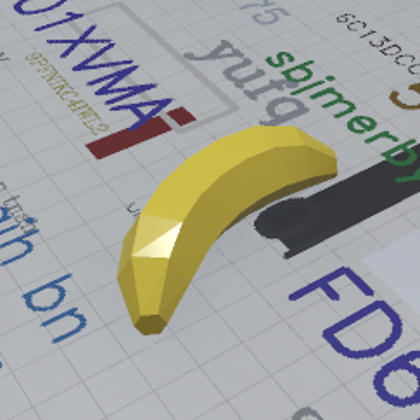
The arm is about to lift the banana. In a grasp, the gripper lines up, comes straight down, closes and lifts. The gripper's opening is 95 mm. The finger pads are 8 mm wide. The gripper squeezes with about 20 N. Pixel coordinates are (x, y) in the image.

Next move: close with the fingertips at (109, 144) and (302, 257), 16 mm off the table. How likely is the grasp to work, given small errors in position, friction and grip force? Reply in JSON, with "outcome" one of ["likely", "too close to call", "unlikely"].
{"outcome": "too close to call"}
